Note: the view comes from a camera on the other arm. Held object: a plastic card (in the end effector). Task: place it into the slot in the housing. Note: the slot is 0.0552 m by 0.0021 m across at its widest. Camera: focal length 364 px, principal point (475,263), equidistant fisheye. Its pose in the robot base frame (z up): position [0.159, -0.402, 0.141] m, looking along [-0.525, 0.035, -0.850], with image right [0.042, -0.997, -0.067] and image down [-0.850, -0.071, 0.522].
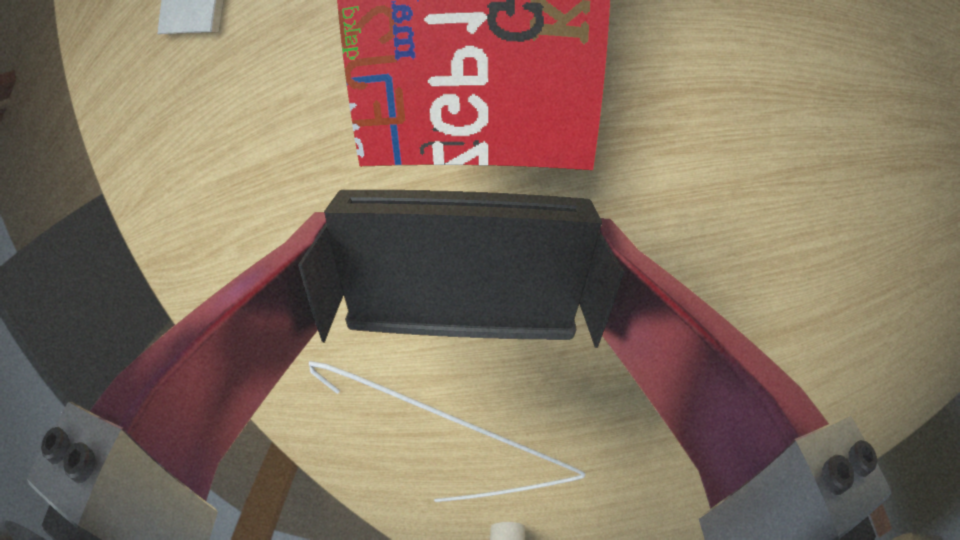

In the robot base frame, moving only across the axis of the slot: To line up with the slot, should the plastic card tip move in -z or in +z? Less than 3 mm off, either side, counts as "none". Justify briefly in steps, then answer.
Move right ≈ -2.3 mm, along [0.01, -1.00, -0.08]
Move away from the camera ≈ -0.5 mm, along [0.10, 0.08, -0.99]
z: -2.3 × -0.08 + -0.5 × -0.99 = 0.7 mm
Final answer: none
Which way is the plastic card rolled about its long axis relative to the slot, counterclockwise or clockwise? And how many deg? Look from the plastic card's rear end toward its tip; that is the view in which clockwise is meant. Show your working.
Across its tip, its midline runs from (365,166) to (586,169)
Matched to the slot, that would run from (363,168) to (585,166)
So it's rolled about 3° clockwise
Final answer: 3 deg clockwise
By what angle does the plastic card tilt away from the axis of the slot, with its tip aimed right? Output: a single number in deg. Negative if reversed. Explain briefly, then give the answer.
Tip at (473,164)
30 mm back along its center line: (470,29)
If it were straight, that would be at (478,29)
The difference has a component of 8.1 px left
At about 5.13 px/mm, that's 8.1 / 5.13 = 1.6 mm
Its rear end leans asin(1.6 / 30) = 3° that way, so its tip points right
Final answer: 3
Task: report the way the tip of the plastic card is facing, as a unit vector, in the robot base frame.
[-0.99, -0.05, -0.12]
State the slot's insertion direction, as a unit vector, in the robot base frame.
[-0.99, 0.00, -0.10]
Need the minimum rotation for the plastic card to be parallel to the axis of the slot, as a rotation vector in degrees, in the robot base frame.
[0, 1, -3]
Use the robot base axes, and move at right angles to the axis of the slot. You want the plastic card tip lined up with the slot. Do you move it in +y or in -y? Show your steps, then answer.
Move right ≈ -2.3 mm, along [0.01, -1.00, -0.08]
Move away from the camera ≈ -0.5 mm, along [0.10, 0.08, -0.99]
y: -2.3 × -1.0 + -0.5 × 0.08 = 2.3 mm
Final answer: +y
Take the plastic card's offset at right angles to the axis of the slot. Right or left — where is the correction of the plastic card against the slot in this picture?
Left
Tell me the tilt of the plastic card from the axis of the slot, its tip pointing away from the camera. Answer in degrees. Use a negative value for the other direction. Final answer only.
1
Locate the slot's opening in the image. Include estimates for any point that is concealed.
(462,202)
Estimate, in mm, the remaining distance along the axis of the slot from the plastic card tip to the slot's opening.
9.5 mm
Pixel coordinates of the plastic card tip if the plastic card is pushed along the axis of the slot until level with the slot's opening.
(472,201)
